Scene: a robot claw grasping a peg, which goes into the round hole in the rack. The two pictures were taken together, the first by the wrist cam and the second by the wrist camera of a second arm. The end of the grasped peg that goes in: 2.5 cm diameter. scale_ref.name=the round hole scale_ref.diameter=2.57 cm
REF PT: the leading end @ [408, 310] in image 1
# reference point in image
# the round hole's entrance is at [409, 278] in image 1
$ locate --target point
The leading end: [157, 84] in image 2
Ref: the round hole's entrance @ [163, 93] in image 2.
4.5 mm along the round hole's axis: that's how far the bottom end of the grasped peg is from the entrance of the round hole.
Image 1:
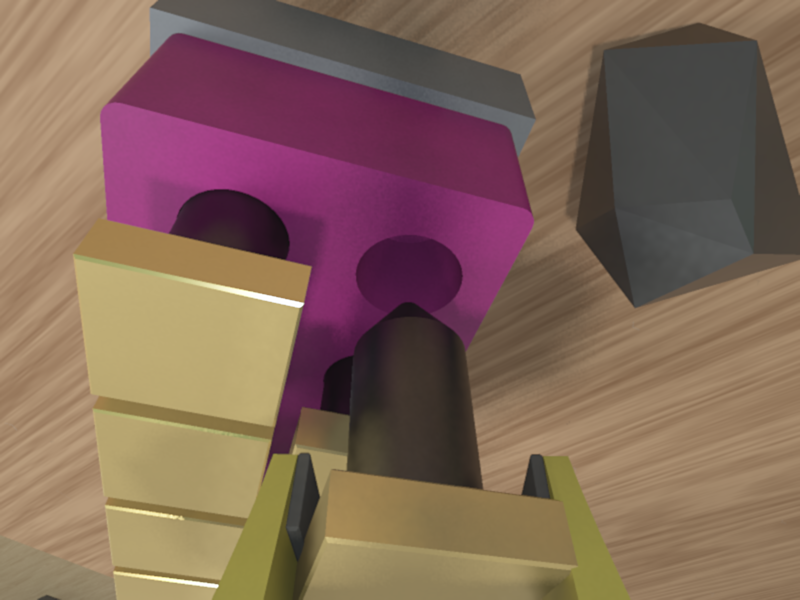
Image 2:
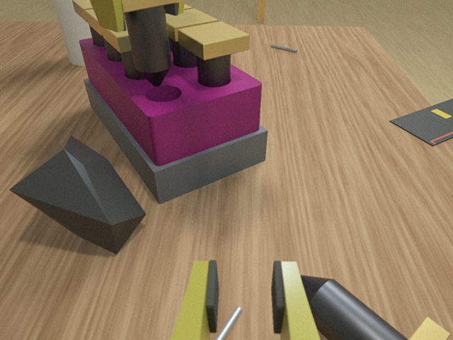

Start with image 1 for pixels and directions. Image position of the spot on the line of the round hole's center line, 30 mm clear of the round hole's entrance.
[407, 374]
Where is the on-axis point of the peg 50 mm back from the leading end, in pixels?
[414, 504]
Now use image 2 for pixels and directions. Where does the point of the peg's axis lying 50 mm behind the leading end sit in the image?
[144, 10]
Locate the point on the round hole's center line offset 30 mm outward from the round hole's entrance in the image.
[158, 51]
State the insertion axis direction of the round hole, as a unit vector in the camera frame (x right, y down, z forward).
[-0.01, 0.79, 0.62]
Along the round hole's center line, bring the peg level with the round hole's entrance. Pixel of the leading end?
[157, 90]
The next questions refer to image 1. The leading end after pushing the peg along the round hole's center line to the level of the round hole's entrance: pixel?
[408, 298]
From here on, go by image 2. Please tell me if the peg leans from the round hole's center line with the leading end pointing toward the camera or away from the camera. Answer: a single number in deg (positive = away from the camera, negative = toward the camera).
1
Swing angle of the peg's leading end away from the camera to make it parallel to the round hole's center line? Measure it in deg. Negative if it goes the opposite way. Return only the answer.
-1
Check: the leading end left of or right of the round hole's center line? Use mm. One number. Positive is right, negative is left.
-4
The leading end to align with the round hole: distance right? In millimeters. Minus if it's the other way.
4
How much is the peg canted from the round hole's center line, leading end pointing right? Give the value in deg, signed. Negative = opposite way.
2
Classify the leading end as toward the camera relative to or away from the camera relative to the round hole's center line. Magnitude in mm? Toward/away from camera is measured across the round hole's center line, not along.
away, 5 mm
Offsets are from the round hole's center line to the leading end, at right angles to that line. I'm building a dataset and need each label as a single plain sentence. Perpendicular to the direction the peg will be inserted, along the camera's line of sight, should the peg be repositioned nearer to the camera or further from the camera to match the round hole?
It should be repositioned nearer to the camera.
